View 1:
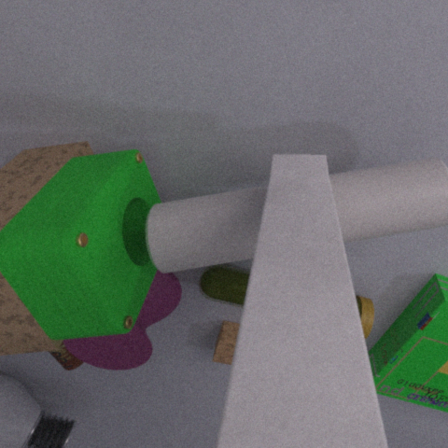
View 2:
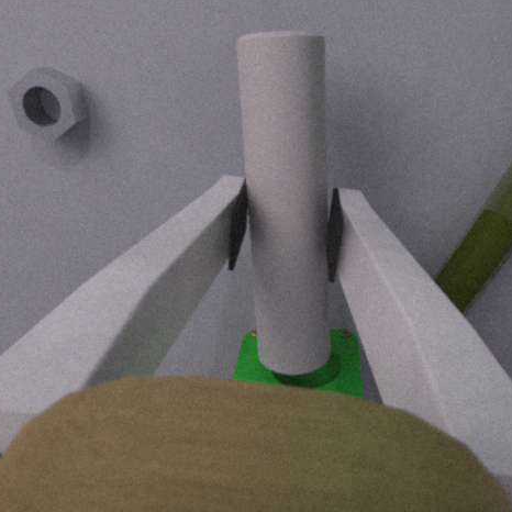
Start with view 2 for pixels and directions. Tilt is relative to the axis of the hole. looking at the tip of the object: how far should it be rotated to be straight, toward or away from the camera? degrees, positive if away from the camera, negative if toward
+5°
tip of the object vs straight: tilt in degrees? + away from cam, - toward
-5°
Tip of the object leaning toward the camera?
Yes
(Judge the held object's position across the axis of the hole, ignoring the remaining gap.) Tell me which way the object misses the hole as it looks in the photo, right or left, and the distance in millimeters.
Left, 5 millimeters
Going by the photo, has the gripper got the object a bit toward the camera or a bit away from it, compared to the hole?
A bit toward the camera, 11 mm.
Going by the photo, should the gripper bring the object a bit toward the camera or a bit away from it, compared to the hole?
A bit away from the camera, 11 mm.
